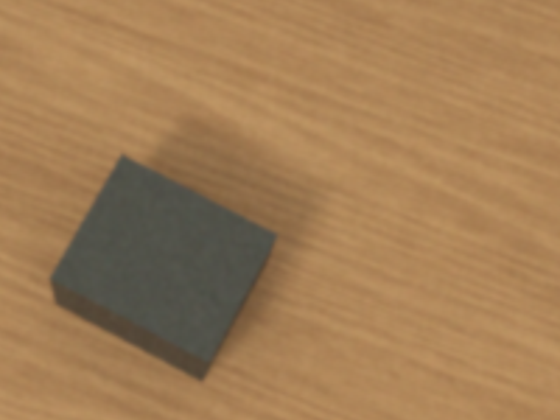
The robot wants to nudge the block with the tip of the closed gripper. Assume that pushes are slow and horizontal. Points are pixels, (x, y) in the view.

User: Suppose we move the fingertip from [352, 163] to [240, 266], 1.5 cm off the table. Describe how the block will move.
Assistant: It slides, and turns clockwise by about 10° (seen from above).
